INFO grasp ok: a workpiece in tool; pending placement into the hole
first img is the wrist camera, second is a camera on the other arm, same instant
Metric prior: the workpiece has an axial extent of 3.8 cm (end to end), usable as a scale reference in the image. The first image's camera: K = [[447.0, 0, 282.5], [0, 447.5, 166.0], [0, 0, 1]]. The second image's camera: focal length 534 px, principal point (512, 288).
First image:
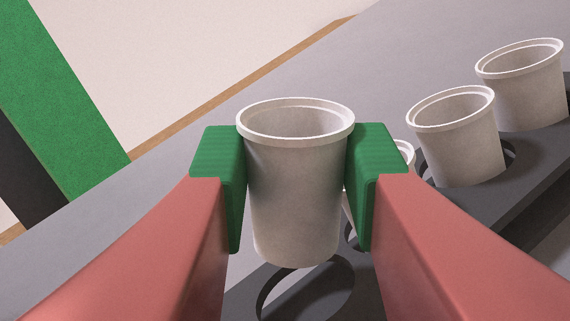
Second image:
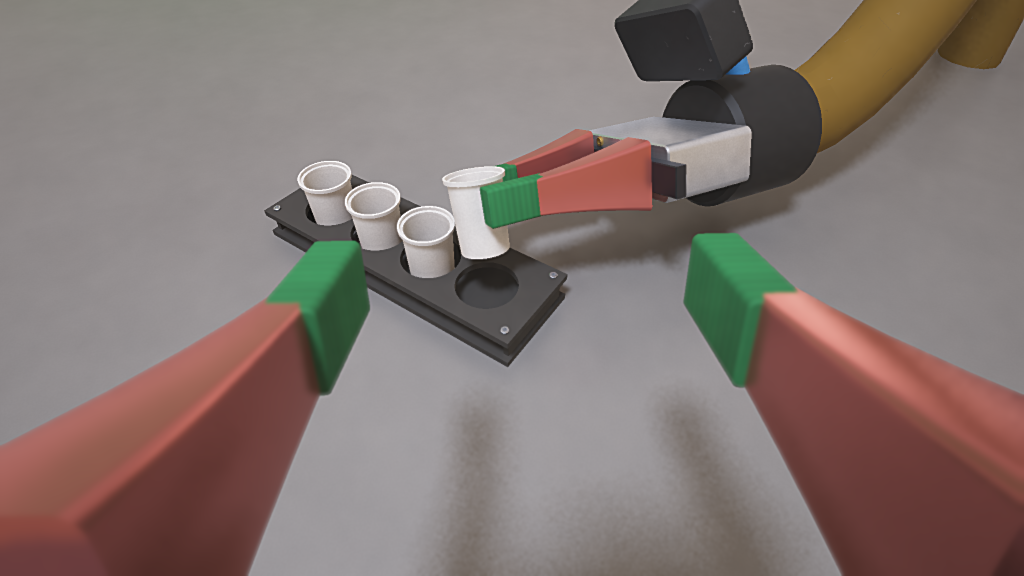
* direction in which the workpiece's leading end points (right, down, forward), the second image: [0.13, 0.90, 0.42]
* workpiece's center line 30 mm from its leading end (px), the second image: (476, 190)
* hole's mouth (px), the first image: (304, 289)
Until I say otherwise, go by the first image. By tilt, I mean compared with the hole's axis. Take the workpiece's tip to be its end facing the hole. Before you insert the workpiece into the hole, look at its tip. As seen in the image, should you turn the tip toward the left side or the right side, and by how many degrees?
The right side, 22 degrees
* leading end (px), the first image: (295, 240)
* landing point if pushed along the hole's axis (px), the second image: (486, 276)
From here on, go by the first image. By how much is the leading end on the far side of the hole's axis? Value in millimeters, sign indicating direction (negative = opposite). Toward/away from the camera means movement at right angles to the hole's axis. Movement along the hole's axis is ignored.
-3.8
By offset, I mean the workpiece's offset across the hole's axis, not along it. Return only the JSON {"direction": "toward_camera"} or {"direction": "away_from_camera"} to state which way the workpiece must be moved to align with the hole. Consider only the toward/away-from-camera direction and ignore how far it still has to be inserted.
{"direction": "away_from_camera"}
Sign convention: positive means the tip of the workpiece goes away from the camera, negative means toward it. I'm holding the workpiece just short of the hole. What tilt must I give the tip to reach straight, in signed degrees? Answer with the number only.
-9
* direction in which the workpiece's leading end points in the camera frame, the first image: [0.02, 0.89, 0.45]
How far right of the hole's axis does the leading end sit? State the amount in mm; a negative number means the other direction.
4.6
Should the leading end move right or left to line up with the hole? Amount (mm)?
left, 4.6 mm
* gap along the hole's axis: 19.0 mm
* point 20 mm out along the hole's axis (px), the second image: (485, 256)
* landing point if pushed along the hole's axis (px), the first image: (320, 289)
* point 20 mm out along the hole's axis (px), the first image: (277, 239)
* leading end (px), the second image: (485, 249)
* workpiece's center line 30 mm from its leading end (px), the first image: (295, 145)
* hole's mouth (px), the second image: (486, 284)
